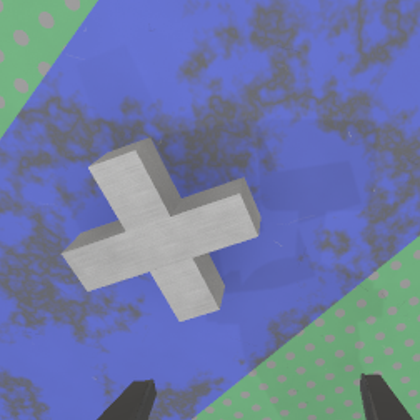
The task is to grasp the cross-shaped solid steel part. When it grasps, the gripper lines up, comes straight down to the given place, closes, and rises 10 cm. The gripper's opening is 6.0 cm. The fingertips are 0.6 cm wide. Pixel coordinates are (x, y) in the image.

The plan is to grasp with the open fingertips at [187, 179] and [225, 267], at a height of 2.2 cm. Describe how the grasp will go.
It swings in the fingers, since they grip too far from its center of mass.
